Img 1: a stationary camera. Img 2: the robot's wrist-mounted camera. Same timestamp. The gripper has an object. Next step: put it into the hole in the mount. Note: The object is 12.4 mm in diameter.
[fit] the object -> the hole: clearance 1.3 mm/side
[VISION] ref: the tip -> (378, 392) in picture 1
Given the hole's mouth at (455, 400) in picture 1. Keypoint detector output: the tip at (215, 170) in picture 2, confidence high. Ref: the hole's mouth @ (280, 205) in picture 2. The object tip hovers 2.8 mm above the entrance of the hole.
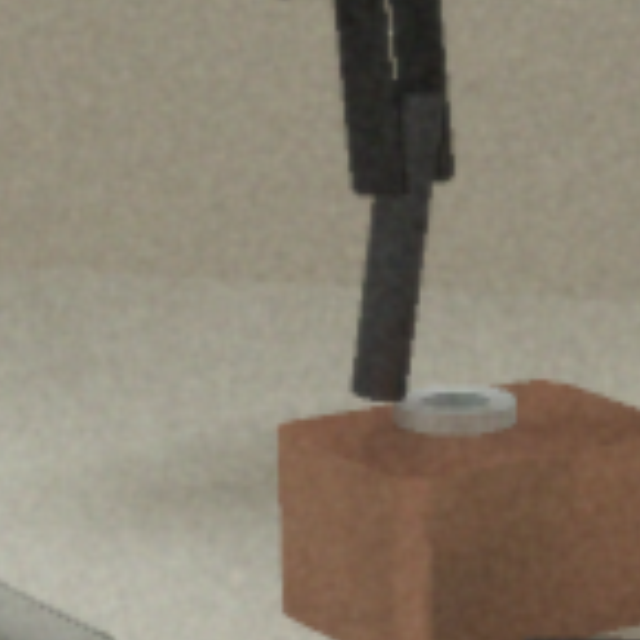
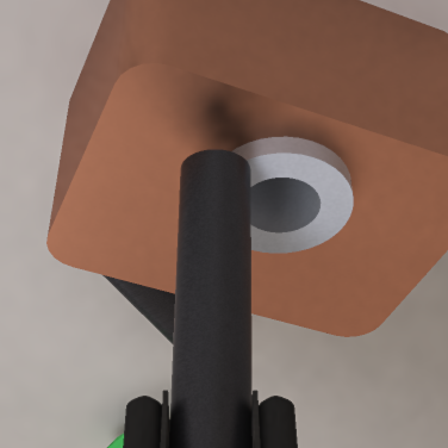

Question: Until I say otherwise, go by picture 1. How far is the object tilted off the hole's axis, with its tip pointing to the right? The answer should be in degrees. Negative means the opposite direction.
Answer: -7
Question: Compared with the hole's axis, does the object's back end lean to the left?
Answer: no
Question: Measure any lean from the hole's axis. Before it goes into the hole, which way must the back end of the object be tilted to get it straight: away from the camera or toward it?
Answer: The back end must be tilted 6° away from the camera.
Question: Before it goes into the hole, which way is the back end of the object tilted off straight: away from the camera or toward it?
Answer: The back end is tilted 6° toward the camera.
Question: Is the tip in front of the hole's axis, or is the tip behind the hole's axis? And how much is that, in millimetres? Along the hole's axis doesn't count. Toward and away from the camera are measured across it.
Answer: 3.3 mm in front
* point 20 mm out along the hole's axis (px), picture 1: (454, 309)
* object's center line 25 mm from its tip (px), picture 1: (391, 281)
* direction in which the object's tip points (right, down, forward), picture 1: [-0.12, 0.86, 0.49]
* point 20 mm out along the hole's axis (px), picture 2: (285, 289)
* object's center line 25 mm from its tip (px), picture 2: (213, 294)
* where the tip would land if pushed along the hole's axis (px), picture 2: (215, 159)
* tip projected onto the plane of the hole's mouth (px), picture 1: (378, 404)
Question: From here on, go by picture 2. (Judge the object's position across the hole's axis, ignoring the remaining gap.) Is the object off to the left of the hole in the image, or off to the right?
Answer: It's off to the left.
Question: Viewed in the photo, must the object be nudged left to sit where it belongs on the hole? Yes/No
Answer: No
